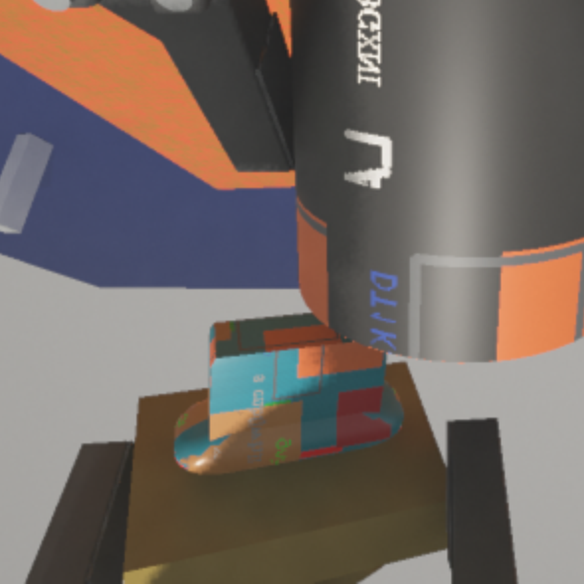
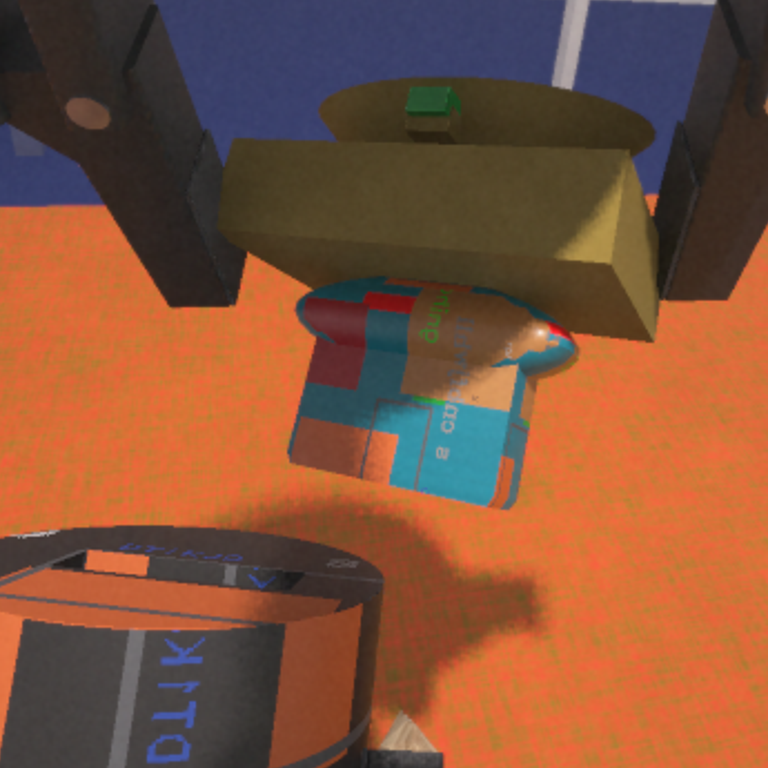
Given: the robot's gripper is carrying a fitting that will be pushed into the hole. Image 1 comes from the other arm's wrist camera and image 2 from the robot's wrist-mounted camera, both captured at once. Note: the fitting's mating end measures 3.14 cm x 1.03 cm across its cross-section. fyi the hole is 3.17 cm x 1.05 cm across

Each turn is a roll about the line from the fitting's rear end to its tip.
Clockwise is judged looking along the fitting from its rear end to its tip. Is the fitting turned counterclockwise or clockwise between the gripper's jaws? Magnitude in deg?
20 deg clockwise
